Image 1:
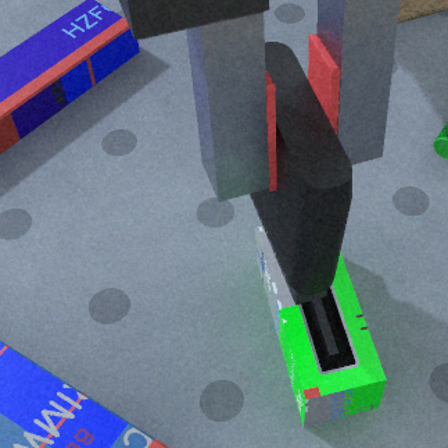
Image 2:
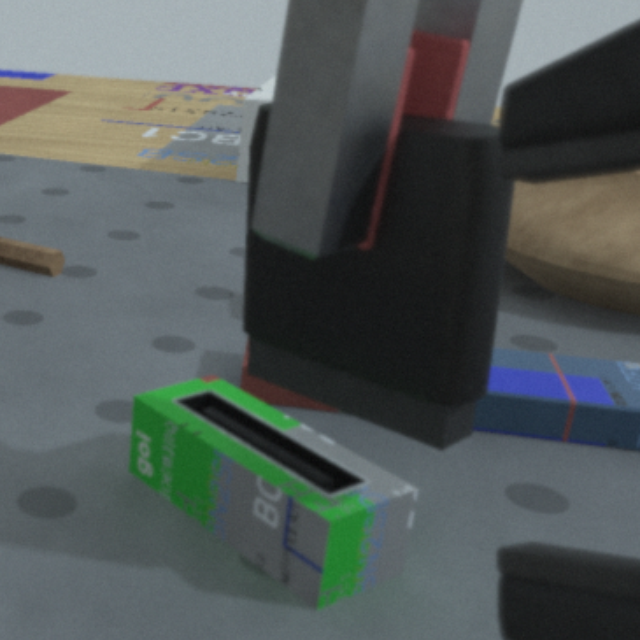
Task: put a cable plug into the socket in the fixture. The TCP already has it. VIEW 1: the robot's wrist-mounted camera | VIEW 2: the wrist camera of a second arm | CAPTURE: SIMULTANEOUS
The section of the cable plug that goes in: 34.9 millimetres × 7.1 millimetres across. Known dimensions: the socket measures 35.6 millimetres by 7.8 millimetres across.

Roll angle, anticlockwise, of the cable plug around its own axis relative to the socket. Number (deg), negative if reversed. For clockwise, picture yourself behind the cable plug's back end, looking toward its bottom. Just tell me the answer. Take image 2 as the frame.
6
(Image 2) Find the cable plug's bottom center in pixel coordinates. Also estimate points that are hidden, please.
(351, 403)
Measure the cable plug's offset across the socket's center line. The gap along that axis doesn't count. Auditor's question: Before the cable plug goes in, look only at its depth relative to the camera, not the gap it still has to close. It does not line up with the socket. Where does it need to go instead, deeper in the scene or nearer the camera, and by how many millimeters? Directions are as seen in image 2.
Deeper in the scene, 4.1 mm
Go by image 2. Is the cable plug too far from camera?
No
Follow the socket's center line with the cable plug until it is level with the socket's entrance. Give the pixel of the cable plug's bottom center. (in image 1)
(282, 261)
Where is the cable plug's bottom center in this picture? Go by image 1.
(283, 236)
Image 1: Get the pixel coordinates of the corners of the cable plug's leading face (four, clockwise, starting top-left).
(243, 181), (272, 174), (326, 296), (295, 306)
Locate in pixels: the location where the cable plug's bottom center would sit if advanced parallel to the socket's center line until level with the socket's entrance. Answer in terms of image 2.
(342, 462)
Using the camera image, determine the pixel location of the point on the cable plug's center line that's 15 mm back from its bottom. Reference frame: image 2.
(358, 310)
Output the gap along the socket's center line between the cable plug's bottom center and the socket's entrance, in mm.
10.2 mm
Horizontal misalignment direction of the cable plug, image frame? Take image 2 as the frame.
right
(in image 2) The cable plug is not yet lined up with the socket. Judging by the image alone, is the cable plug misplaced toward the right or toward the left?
Toward the right
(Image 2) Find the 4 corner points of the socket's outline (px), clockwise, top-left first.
(175, 400), (209, 391), (366, 481), (329, 495)
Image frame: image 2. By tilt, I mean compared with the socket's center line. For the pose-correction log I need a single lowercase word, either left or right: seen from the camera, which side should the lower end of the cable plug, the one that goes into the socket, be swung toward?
left
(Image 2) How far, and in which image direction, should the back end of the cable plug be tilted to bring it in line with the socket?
3° to the right
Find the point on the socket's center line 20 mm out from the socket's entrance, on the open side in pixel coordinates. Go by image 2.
(277, 323)
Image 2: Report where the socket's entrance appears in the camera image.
(264, 438)
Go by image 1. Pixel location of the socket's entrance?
(316, 298)
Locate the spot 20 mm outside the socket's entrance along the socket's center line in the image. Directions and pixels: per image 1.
(321, 250)
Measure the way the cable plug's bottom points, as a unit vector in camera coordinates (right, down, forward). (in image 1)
[-0.08, 0.59, 0.80]
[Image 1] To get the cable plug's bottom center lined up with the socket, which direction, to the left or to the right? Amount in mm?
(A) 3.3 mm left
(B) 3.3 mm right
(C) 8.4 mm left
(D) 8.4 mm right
D
